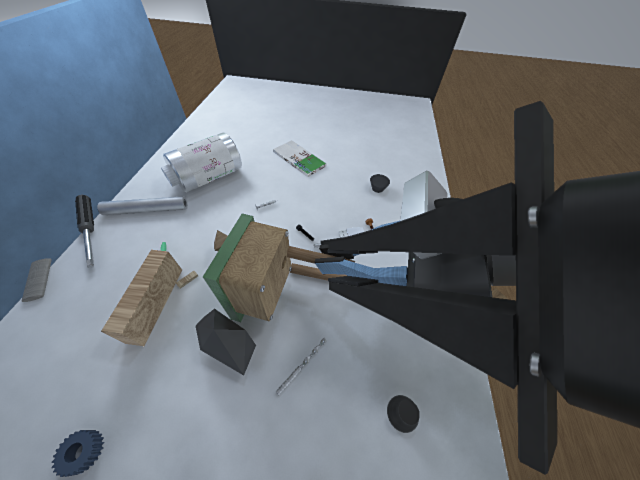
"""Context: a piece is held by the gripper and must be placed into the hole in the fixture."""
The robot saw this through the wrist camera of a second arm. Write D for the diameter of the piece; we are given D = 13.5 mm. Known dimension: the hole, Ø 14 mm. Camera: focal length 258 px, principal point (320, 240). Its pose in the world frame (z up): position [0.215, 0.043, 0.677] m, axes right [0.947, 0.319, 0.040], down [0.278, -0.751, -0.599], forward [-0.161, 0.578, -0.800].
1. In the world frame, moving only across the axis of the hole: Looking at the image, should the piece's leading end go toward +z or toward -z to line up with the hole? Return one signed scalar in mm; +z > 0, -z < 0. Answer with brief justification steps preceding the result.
Move toward the bottom of the picture ≈ 12.9 mm, along [0.05, -0.86, -0.51]
Move away from the viewer ≈ -6.7 mm, along [-0.03, 0.51, -0.86]
z: 12.9 × -0.51 + -6.7 × -0.86 = -0.8 mm
Final answer: -0.8
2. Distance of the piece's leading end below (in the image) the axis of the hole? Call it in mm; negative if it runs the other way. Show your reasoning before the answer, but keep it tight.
Tip at (288, 251), hole at (284, 262)
Gap along the axis ≈ 0.3 mm
Pushed straight in, it lands at (288, 251)
Its miss has a component of 11.4 px toward the top of the picture
Scale that way ≈ 0.88 px/mm
Offset = 11.4 / 0.88 = 13.0 mm
Final answer: -13.0
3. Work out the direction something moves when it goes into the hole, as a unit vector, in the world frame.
[-1.00, -0.06, 0.00]
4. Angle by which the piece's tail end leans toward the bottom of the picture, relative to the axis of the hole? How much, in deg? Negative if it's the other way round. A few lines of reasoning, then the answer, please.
Tip at (288, 251)
30 mm back along its center line: (313, 257)
If it were straight, that would be at (313, 257)
The difference has a component of 0.4 px toward the top of the picture
At about 0.88 px/mm, that's 0.4 / 0.88 = 0.5 mm
Its tail end leans asin(0.5 / 30) = 1° that way, so its tip points toward the bottom of the picture
Final answer: -1
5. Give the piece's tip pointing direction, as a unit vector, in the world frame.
[-1.00, -0.07, -0.01]
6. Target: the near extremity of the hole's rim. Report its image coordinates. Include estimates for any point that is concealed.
(282, 262)
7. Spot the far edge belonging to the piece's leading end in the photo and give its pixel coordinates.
(289, 252)
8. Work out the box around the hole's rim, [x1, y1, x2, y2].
[282, 256, 286, 268]
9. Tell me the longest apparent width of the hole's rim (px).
12
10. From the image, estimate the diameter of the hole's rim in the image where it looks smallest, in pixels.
3
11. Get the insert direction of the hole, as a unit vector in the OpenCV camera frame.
[-0.96, -0.23, 0.13]
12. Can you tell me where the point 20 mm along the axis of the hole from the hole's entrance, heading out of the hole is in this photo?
(301, 266)
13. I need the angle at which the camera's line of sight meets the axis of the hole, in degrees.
76
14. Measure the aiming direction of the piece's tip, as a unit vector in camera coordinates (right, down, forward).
[-0.97, -0.22, 0.12]
